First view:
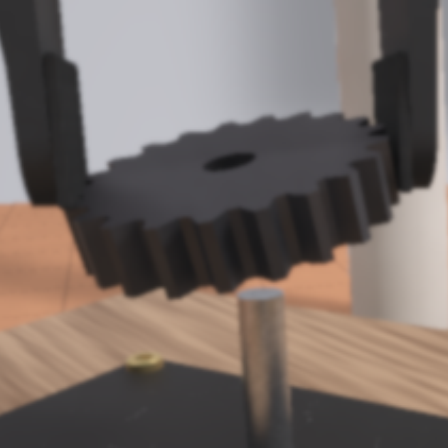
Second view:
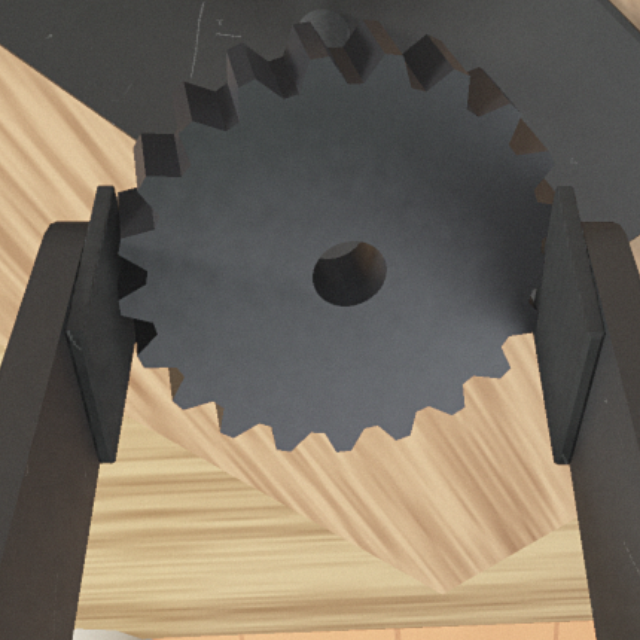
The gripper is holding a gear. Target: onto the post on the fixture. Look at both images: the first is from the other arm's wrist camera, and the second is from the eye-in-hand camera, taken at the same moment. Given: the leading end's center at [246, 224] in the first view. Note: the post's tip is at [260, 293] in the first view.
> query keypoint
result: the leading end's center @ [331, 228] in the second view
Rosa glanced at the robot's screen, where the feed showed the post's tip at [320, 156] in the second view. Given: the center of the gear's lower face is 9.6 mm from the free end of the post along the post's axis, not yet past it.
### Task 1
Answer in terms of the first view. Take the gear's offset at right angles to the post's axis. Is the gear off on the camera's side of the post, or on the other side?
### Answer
the other side

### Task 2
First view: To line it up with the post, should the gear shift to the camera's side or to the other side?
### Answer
the camera's side

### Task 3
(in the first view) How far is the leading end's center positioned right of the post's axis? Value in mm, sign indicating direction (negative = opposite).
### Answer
-1

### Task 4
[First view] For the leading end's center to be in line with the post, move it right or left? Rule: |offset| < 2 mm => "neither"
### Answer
neither

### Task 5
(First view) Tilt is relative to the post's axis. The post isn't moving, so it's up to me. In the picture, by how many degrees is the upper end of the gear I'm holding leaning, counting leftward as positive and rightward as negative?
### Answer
11°

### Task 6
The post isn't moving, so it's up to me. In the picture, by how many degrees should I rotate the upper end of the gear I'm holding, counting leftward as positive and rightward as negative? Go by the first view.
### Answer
-11°

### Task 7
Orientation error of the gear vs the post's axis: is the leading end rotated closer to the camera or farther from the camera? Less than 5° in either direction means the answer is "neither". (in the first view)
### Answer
farther
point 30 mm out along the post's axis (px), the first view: [246, 75]
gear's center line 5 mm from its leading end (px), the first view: [237, 191]
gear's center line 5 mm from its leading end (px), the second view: [340, 252]
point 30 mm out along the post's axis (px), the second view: [317, 353]
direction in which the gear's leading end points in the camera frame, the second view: [-0.19, -0.53, 0.83]
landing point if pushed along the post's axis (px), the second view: [331, 173]
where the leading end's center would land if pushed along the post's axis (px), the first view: [251, 290]

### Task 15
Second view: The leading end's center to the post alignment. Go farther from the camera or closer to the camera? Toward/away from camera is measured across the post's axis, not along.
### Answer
closer
